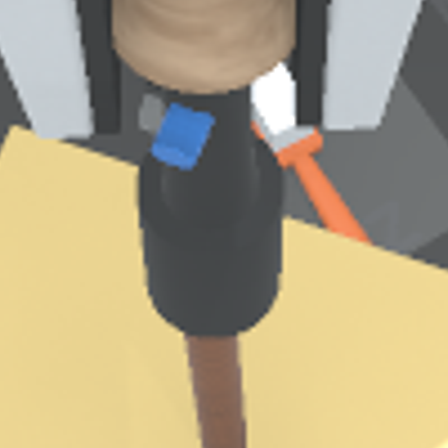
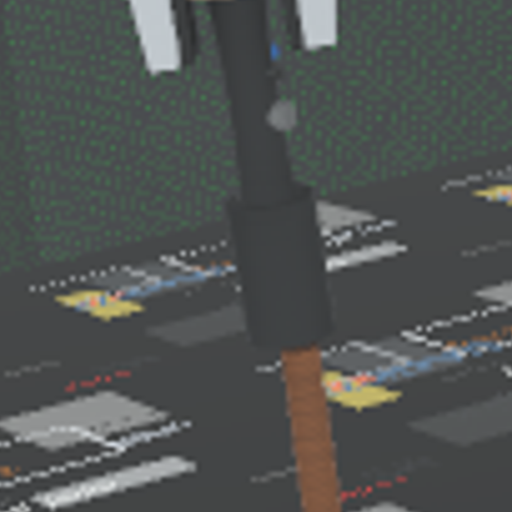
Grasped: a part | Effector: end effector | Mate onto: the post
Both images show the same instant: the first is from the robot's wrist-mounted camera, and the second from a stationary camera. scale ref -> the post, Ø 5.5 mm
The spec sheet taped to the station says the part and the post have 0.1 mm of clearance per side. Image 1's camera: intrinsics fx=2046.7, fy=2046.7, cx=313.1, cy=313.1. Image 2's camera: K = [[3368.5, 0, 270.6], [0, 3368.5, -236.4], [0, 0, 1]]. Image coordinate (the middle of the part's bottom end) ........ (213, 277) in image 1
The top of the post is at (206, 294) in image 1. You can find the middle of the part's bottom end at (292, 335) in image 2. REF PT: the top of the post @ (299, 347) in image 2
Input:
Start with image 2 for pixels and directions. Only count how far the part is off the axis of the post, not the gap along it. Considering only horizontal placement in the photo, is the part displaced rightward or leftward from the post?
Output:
It's displaced leftward.
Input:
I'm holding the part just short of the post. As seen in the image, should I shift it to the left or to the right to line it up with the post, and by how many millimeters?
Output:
To the right, 0.8 mm
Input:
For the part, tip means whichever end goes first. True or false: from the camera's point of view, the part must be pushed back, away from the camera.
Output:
True
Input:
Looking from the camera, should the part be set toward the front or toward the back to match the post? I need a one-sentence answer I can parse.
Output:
It should be set toward the back.
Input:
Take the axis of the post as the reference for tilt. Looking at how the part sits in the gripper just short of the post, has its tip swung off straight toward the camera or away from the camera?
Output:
Its tip has swung 3° away from the camera.
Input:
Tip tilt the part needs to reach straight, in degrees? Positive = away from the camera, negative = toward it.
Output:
-3°
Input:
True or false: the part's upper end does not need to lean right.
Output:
false
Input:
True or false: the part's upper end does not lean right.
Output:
true
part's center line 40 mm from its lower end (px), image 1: (206, 75)
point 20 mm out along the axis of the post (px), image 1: (196, 215)
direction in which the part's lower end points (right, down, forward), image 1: [-0.03, 0.38, 0.93]
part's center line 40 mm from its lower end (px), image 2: (246, 61)
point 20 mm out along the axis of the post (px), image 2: (281, 210)
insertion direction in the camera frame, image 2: [0.13, 0.99, 0.08]
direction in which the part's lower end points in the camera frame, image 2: [0.16, 0.98, 0.12]
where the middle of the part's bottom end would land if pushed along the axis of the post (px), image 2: (294, 350)
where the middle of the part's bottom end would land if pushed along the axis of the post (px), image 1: (214, 285)
